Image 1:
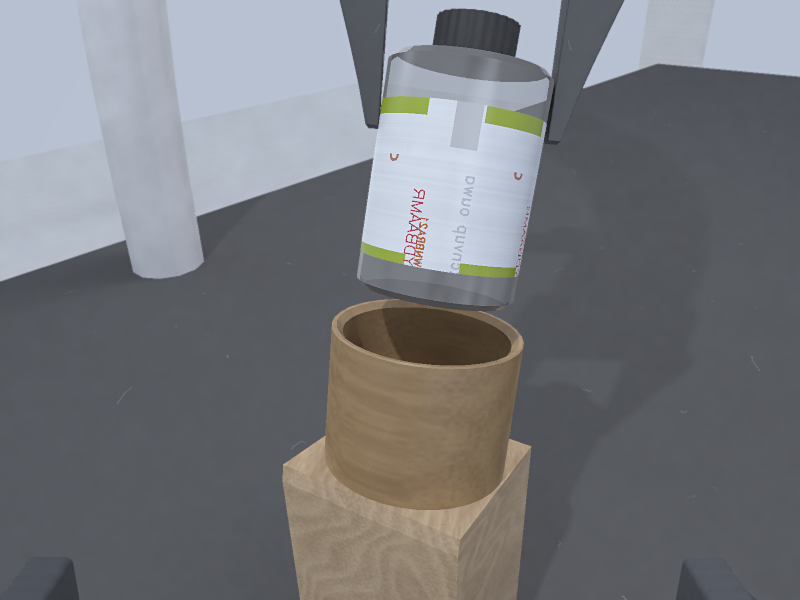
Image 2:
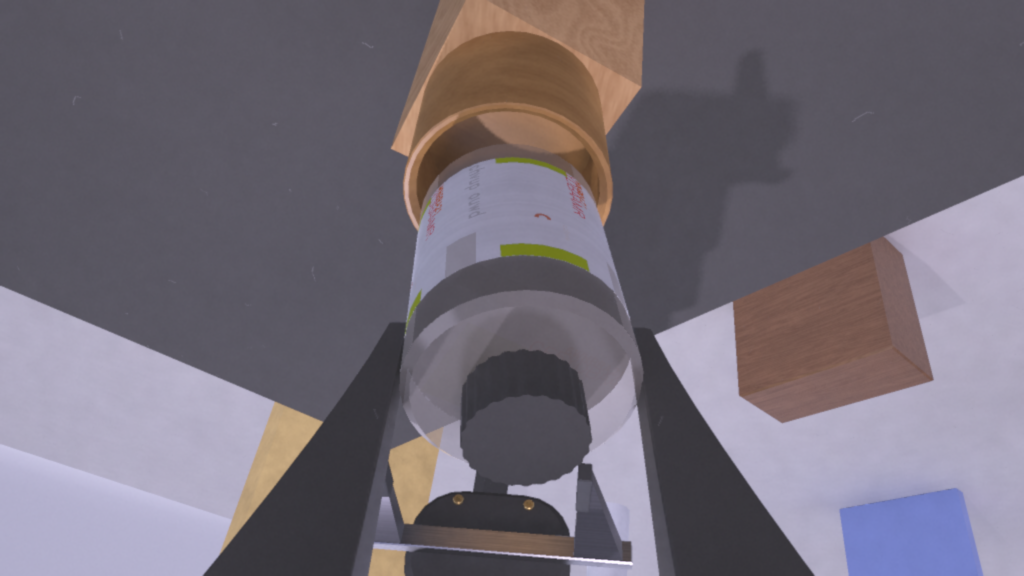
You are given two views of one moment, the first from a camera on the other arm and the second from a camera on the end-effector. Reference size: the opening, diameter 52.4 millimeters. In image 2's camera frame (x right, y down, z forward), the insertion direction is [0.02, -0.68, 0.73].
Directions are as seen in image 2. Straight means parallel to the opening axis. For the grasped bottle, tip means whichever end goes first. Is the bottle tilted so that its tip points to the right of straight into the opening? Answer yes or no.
no
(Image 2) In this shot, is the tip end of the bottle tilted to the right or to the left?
It's tilted to the left.
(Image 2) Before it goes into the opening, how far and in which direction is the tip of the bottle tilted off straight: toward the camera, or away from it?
8° away from the camera
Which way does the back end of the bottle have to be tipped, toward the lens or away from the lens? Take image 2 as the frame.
Away from the lens
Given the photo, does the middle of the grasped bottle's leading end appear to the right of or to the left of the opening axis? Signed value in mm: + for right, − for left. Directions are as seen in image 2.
0.7
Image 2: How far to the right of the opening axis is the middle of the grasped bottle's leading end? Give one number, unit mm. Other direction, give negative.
0.7
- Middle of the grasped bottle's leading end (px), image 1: (433, 293)
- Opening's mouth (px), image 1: (427, 328)
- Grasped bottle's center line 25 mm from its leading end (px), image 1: (447, 211)
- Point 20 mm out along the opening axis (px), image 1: (434, 266)
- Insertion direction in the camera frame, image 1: [-0.09, 0.95, 0.30]
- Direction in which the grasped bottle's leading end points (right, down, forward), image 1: [-0.15, 0.97, 0.17]
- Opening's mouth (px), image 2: (507, 198)
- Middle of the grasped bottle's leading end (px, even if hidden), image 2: (508, 222)
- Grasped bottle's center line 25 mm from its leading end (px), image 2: (513, 274)
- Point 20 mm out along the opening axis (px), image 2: (505, 242)
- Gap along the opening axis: 11.4 mm
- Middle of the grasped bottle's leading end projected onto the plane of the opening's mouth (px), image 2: (510, 198)
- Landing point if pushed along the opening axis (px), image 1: (429, 328)
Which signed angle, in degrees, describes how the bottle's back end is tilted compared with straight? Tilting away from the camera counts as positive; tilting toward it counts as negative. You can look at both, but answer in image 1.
+8°
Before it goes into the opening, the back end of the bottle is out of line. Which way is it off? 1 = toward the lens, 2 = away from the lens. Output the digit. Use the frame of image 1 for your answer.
2
